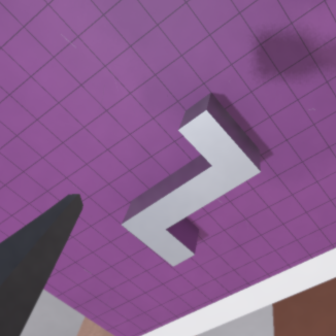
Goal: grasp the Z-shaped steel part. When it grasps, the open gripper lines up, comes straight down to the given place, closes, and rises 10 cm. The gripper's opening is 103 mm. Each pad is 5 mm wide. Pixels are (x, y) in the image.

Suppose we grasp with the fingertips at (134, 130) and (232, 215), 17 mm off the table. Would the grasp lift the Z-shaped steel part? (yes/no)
yes
